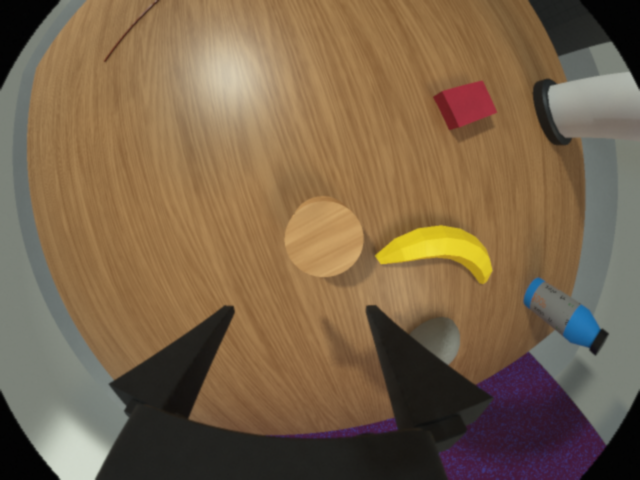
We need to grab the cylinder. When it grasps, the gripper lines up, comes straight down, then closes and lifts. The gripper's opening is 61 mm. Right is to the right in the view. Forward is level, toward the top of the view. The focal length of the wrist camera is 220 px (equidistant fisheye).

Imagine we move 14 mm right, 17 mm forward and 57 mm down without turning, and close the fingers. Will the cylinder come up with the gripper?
Yes
